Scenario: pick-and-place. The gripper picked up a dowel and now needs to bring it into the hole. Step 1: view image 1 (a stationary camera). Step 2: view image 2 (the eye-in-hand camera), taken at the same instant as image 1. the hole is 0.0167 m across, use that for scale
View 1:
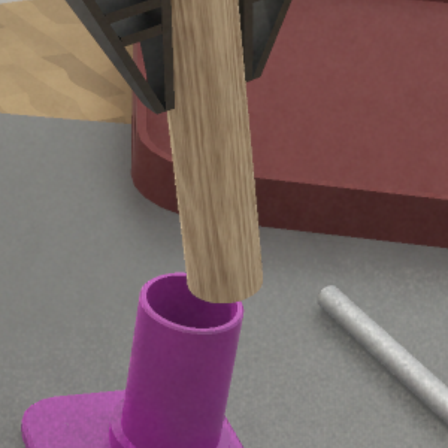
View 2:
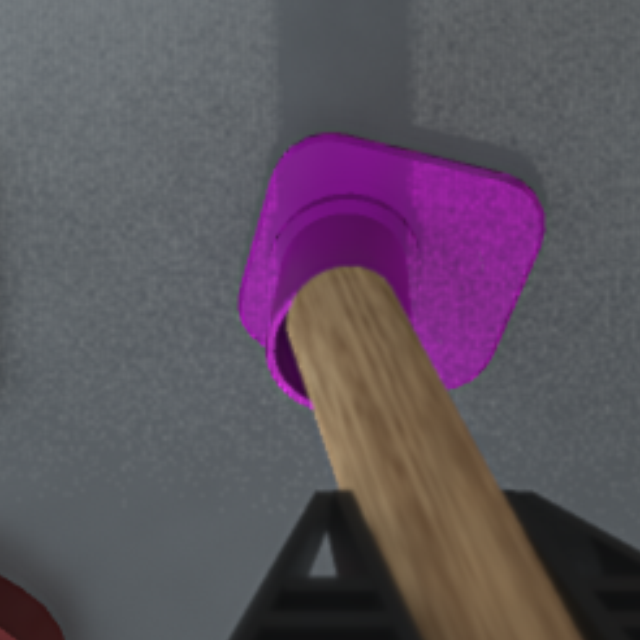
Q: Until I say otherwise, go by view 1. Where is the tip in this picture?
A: (225, 280)
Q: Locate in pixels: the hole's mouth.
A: (191, 301)
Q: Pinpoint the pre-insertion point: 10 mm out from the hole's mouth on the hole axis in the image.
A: (199, 254)
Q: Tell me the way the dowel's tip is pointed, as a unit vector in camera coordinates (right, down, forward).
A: [0.16, 0.89, 0.43]
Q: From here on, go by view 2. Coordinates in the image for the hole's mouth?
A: (338, 348)
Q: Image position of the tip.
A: (342, 317)
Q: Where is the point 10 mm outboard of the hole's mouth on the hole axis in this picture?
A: (336, 380)
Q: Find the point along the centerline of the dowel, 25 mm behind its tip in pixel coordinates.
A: (390, 429)
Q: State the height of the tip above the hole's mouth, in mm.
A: 9.6
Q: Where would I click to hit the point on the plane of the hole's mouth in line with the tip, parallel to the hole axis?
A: (343, 289)
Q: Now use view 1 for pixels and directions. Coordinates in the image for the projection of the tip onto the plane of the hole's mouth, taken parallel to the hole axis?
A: (217, 325)
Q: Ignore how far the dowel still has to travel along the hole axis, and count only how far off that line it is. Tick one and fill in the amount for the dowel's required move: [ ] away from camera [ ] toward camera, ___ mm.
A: Away from camera, 6.2 mm
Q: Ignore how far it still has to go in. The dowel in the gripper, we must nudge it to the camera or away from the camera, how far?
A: Away from the camera, 6.2 mm.
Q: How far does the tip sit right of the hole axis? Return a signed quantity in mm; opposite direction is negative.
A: 5.2
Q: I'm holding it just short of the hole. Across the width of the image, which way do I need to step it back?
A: To the left.
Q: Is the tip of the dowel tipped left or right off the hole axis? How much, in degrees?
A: 13 degrees right
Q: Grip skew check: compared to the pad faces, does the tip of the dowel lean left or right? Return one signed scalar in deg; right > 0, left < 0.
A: 0
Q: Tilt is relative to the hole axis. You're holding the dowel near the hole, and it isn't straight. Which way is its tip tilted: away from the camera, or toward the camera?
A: away
